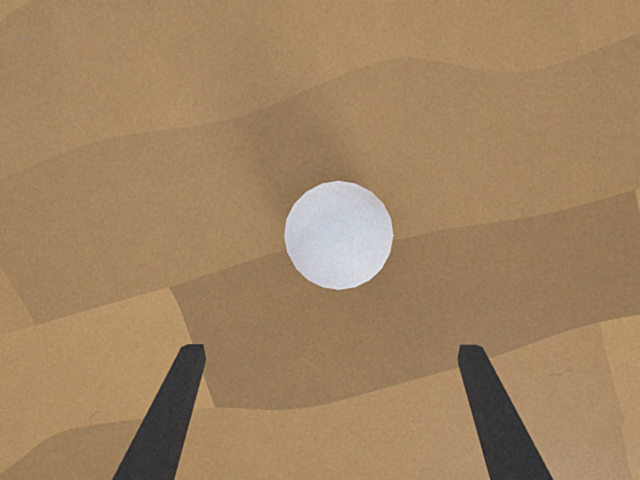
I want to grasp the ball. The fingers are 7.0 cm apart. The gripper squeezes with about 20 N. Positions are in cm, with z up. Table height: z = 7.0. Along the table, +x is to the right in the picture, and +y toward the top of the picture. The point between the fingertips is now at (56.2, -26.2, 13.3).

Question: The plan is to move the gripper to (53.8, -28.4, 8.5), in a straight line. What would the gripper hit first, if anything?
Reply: Nothing
